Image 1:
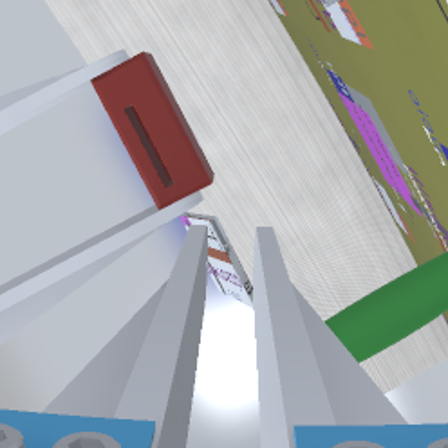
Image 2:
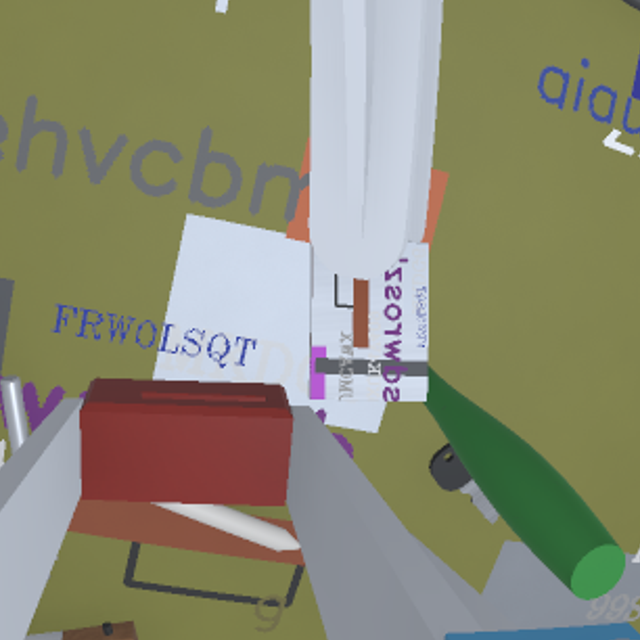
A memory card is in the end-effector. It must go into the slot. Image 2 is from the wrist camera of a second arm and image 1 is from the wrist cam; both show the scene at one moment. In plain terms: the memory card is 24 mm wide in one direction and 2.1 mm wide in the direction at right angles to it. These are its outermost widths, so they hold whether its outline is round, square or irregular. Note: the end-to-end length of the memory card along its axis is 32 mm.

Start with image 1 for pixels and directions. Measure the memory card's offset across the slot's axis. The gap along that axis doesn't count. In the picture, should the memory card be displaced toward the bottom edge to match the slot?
No
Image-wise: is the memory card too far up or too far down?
Too far down
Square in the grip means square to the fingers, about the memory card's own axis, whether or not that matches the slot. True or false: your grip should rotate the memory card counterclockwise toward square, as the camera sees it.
False
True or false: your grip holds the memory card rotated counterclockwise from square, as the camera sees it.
True
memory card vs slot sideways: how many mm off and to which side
14.7 mm, right
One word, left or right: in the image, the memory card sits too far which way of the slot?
right
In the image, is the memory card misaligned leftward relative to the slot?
No
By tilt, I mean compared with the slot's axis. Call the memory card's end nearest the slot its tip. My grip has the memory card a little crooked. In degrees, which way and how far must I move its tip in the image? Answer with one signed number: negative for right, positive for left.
-17°
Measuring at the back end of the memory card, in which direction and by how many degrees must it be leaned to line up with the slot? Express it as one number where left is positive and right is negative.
+17°
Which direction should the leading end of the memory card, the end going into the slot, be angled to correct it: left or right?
right
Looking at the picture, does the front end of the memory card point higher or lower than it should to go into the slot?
lower
